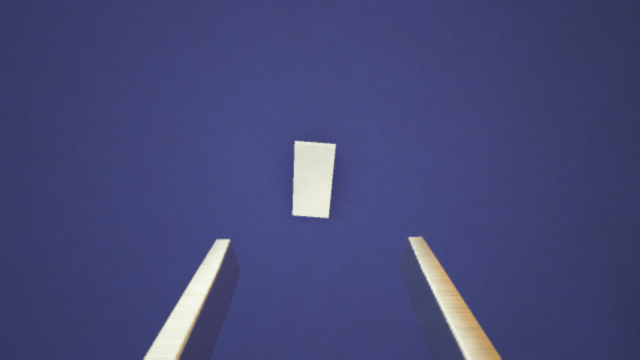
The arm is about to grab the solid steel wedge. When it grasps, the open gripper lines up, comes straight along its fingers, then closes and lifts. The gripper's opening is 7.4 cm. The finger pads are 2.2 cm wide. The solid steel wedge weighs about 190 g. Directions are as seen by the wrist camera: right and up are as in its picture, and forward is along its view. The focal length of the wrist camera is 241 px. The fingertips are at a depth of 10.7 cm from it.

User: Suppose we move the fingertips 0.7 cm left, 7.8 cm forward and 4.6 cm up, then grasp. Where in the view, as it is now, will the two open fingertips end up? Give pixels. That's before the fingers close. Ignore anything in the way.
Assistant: [262, 164] and [359, 163]

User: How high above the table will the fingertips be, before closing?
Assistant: 1.0 cm

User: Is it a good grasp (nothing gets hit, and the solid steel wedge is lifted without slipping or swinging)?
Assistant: Yes.

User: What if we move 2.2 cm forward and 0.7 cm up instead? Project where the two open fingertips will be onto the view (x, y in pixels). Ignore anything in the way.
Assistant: [250, 231] and [389, 229]

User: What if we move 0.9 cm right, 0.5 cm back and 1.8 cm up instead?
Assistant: [254, 217] and [429, 215]

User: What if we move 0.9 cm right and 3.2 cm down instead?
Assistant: [256, 329] and [422, 326]

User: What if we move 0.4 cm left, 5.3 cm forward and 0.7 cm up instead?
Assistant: [257, 221] and [368, 220]
